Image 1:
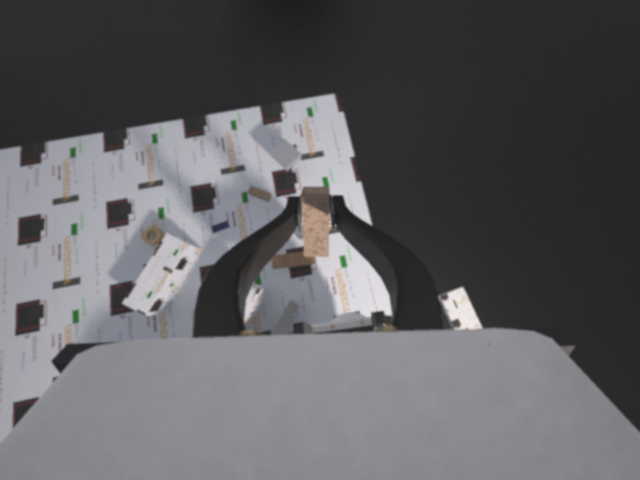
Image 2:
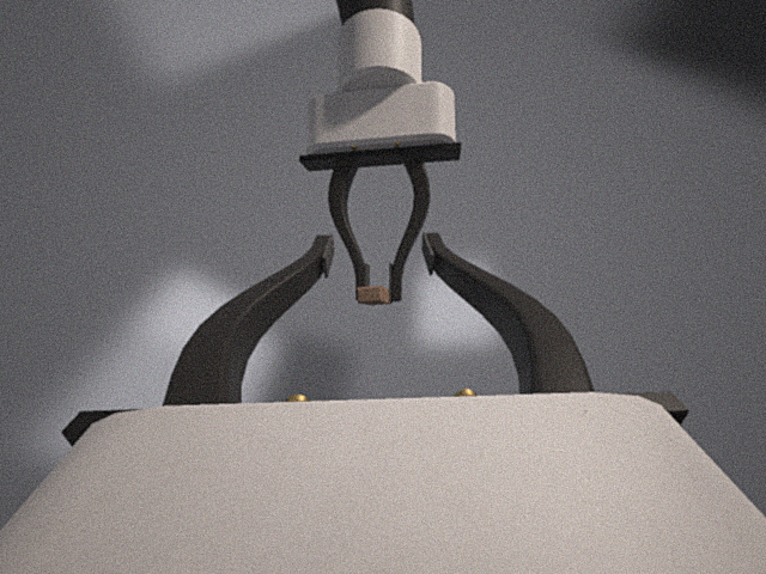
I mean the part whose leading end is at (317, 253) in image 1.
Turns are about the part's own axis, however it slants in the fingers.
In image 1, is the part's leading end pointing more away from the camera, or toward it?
away
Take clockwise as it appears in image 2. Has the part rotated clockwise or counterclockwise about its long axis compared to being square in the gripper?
counterclockwise
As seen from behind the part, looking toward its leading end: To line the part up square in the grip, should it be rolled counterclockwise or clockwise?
counterclockwise
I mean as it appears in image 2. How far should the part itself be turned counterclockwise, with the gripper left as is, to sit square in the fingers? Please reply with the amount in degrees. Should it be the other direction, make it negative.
-4
